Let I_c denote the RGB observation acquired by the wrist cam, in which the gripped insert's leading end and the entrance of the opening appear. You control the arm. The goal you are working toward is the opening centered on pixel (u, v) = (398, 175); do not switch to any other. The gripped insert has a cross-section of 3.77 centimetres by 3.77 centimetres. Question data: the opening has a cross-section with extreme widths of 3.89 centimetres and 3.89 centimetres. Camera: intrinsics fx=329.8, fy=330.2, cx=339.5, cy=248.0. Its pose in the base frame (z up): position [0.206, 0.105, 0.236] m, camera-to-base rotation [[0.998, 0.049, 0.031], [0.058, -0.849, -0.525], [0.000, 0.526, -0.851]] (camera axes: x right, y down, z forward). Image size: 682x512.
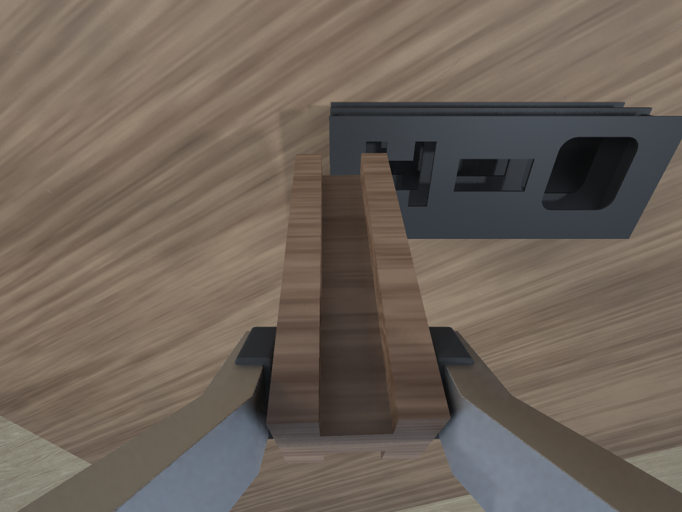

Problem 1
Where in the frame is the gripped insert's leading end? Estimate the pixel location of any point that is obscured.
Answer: (341, 190)
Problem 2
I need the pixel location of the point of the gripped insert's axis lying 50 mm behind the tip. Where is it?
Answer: (345, 276)
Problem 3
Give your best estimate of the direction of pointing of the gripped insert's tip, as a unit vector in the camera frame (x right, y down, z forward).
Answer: [-0.03, -0.73, 0.68]
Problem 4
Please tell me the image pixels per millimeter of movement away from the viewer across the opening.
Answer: 1.6
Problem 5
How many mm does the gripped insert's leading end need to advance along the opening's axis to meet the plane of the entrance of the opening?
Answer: 42.9 mm
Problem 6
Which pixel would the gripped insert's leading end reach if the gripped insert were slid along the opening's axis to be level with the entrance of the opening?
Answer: (340, 161)
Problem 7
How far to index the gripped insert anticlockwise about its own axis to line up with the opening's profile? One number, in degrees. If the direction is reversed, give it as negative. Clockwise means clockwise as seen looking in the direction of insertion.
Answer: 0
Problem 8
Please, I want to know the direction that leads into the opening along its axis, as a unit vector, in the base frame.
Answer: [0.00, 0.00, -1.00]
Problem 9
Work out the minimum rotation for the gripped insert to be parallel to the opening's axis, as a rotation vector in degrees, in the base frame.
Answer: [-15, -3, 0]
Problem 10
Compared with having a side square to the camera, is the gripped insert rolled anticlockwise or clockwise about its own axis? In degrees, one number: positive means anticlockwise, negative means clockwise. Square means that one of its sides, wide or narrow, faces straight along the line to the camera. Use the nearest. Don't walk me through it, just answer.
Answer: -3
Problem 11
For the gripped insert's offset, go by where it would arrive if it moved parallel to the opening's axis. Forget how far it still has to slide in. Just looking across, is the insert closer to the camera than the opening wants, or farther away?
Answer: closer
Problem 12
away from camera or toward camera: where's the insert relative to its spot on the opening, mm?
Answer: toward camera, 16.8 mm
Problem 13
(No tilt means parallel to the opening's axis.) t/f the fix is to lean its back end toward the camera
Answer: true
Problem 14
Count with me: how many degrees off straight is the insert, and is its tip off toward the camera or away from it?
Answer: 15 degrees, toward the camera.
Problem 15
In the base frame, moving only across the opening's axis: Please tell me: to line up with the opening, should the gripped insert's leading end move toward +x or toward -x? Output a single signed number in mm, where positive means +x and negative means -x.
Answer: 33.7
